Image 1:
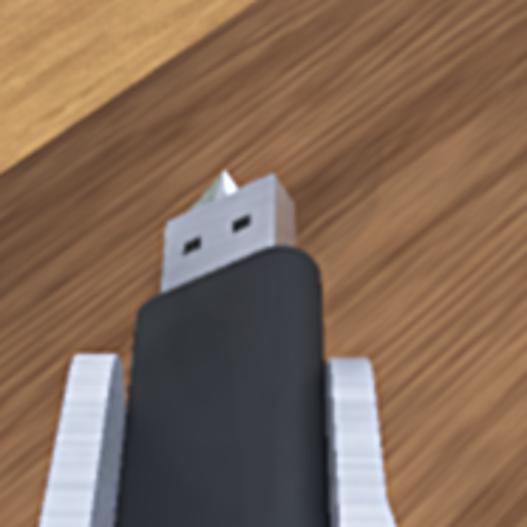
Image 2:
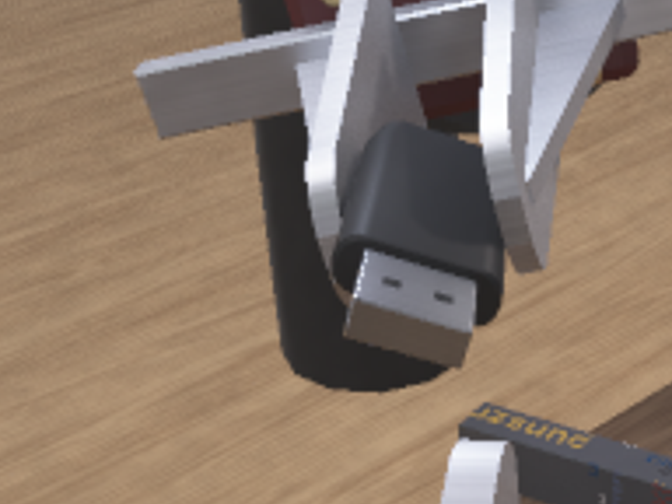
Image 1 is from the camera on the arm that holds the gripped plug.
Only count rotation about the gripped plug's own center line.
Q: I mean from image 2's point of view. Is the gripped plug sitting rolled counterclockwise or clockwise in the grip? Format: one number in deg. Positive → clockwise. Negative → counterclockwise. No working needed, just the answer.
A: 30.8

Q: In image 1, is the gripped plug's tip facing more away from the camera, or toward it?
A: Away
